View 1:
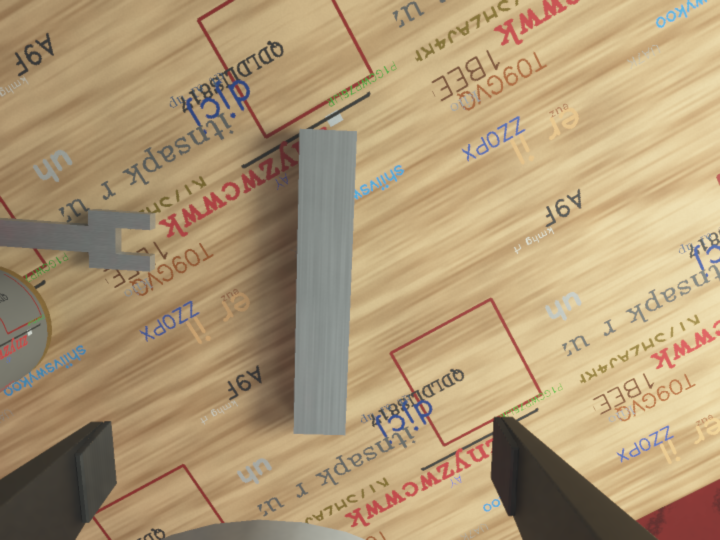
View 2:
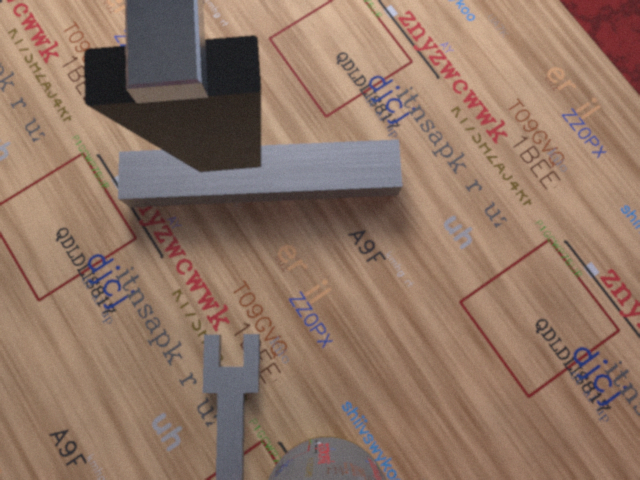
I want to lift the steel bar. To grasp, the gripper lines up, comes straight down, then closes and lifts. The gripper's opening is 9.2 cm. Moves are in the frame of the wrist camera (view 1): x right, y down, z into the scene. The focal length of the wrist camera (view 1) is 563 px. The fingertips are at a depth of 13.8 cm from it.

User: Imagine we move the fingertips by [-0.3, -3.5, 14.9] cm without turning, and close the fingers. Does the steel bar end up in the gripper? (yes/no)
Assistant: yes

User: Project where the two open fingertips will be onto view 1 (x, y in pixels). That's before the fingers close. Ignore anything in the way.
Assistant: [235, 288] and [416, 287]
